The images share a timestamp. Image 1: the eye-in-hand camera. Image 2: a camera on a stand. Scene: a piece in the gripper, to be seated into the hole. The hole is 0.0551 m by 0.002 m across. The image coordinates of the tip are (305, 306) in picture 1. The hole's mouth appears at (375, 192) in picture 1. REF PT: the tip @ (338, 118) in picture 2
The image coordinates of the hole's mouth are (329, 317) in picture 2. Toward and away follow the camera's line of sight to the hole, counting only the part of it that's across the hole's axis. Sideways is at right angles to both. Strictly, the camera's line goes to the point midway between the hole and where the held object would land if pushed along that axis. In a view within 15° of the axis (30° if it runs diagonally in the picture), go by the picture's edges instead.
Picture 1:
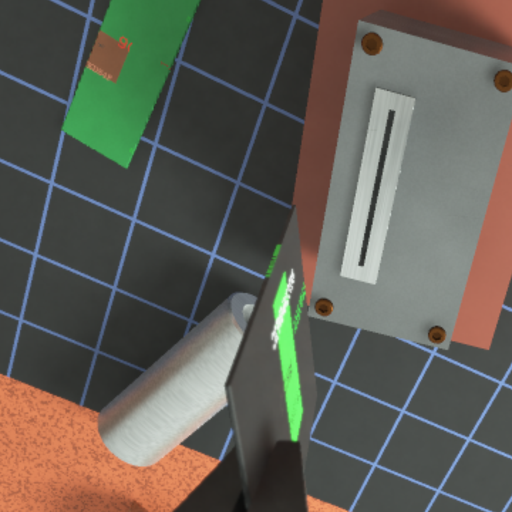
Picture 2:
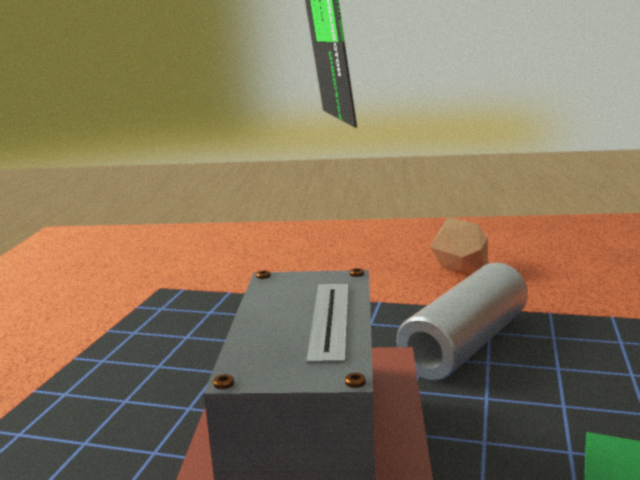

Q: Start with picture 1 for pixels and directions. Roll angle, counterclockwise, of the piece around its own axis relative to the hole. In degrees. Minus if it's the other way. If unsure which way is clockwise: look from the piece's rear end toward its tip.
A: +14

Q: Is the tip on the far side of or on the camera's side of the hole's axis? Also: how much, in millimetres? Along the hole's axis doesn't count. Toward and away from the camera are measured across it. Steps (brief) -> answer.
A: Picture 1: tip at (305, 306), hole at (375, 192)
Picture 2: tip at (338, 118), hole at (329, 317)
Let g be the gap along the axis, d the offset away from picture 1's camera, and s the offset to the right in picture 1
s ≈ -2.5 mm
In picture 1 it looks 34.4 mm out along the axis: 0.3 g + 0.95 d + 0.01 s = 34.4
In picture 2 it looks 71.6 mm out along the axis: 0.9 g + 0.41 d + 0.14 s = 71.6
Solving: g = 74.1 mm, d = 12.8 mm
Final answer: 12.8 mm to the far side

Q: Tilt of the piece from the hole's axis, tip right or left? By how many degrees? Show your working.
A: Tip at (305, 306)
50 mm back along its center line: (280, 409)
If it were straight, that would be at (251, 405)
The difference has a component of 27.8 px right
At about 5.03 px/mm, that's 27.8 / 5.03 = 5.5 mm
Its rear end leans asin(5.5 / 50) = 6° that way, so its tip points left
Final answer: 6° left

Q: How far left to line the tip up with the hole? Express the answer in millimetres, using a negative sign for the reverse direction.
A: -2.5

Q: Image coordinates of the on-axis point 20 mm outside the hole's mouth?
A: (366, 209)

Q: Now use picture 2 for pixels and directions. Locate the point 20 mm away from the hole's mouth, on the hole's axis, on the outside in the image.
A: (327, 269)

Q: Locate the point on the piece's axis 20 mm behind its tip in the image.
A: (329, 62)

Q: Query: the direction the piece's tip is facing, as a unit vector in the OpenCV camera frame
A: [0.16, 0.93, 0.32]

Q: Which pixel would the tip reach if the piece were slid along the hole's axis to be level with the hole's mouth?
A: (345, 304)

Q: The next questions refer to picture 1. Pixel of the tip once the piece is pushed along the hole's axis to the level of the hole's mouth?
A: (352, 219)
